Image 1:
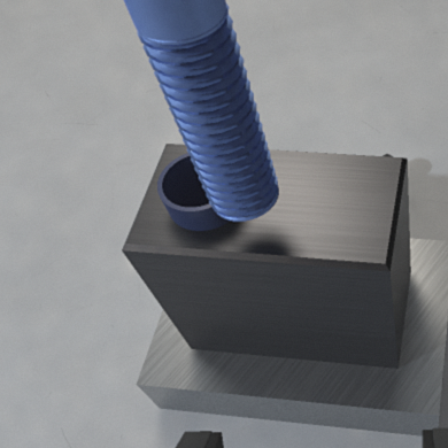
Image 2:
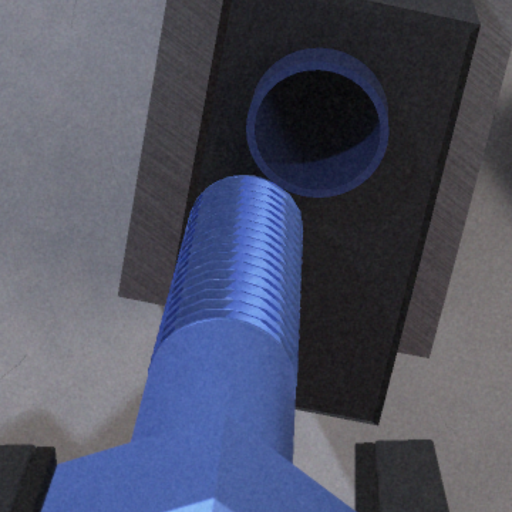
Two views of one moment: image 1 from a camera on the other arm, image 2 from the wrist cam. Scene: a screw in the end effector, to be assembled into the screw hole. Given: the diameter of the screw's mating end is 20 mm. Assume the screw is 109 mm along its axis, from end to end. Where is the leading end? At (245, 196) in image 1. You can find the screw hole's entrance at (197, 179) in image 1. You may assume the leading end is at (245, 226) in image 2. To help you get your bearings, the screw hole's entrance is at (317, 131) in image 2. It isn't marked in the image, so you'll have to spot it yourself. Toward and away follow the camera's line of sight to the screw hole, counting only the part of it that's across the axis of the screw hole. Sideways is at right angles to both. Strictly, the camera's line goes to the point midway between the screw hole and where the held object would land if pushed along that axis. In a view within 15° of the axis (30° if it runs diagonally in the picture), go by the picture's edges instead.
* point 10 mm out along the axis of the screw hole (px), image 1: (186, 155)
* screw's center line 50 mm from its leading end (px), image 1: (189, 36)
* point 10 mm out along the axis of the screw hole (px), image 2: (314, 150)
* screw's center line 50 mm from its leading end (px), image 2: (224, 366)
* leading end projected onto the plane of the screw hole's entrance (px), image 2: (247, 217)
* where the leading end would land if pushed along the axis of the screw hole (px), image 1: (249, 206)
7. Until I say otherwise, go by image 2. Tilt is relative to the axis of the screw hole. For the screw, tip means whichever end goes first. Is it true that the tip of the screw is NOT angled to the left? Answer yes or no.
no
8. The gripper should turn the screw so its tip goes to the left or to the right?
So the tip goes to the right.
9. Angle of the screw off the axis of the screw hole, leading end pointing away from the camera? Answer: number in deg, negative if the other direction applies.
1
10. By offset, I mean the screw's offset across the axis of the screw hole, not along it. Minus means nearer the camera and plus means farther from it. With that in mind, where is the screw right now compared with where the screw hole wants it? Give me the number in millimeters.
+18.0 mm
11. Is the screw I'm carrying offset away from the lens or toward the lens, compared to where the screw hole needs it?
It's offset away from the lens.
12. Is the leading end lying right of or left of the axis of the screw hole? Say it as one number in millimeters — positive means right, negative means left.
-9.0
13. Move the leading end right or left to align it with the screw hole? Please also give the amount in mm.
right, 9.0 mm
